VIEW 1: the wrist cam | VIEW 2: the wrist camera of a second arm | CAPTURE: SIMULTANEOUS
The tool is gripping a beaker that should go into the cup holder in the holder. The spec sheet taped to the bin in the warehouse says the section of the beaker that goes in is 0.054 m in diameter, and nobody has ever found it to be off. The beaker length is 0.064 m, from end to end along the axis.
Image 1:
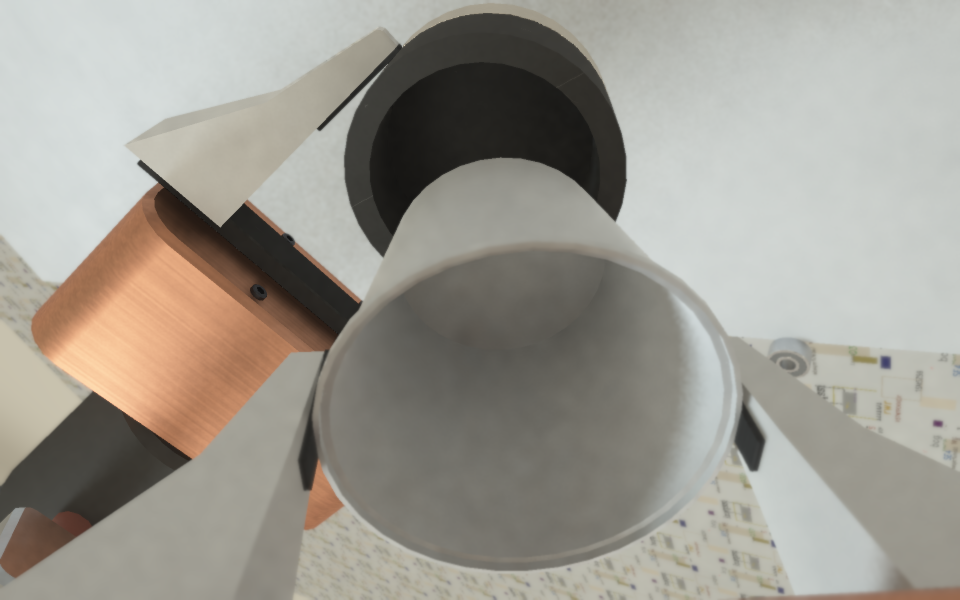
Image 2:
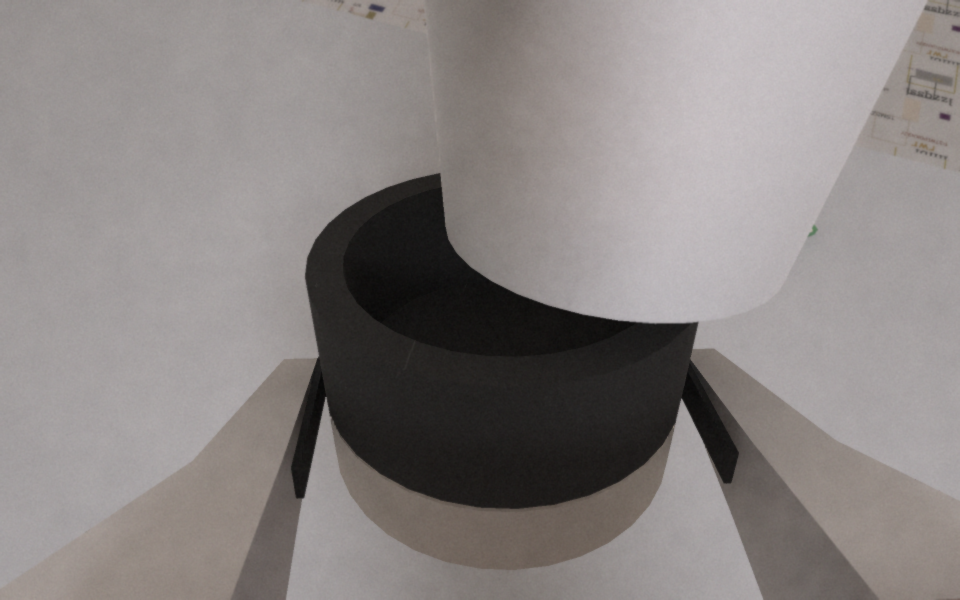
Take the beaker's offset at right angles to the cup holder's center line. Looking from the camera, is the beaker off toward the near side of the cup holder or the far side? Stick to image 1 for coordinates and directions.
Far side

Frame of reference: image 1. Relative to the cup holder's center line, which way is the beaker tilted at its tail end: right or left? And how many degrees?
right, 6.5 deg

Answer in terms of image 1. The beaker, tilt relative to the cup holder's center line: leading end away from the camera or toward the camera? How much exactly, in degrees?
away, 0.8 deg

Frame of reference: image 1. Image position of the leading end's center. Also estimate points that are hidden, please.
(501, 261)

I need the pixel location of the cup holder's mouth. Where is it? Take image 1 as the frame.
(483, 181)

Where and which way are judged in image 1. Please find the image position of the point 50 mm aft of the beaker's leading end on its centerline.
(521, 385)

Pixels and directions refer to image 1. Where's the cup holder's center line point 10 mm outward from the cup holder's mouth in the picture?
(481, 196)

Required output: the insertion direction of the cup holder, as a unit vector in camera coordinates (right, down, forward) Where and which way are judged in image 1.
[0.07, -0.51, 0.86]

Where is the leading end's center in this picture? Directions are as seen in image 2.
(612, 233)

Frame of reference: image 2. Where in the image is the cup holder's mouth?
(504, 252)

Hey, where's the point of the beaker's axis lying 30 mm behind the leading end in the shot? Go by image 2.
(646, 39)

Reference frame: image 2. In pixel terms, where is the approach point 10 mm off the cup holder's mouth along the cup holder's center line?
(505, 202)

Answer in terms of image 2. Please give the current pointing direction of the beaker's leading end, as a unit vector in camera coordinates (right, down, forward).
[-0.07, 0.86, 0.51]

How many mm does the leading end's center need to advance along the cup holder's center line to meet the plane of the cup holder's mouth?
8.3 mm

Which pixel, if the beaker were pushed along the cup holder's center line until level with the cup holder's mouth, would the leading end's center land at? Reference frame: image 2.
(606, 275)

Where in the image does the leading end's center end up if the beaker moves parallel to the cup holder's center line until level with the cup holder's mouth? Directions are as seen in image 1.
(502, 247)

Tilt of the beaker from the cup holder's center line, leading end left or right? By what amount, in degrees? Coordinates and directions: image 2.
left, 3.3 deg

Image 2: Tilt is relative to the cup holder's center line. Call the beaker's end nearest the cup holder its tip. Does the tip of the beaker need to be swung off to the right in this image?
Yes.
